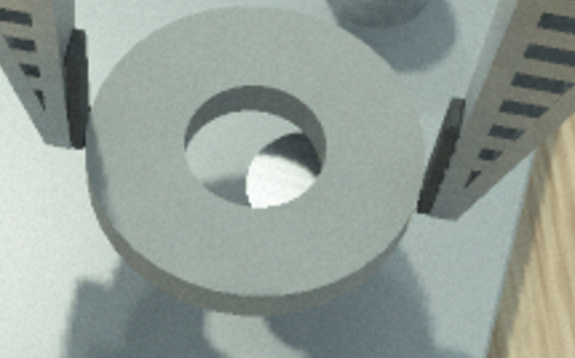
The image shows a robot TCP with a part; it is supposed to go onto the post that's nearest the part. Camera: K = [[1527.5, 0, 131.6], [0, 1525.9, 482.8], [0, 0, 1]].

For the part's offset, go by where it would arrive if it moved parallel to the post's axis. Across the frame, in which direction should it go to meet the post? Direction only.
right
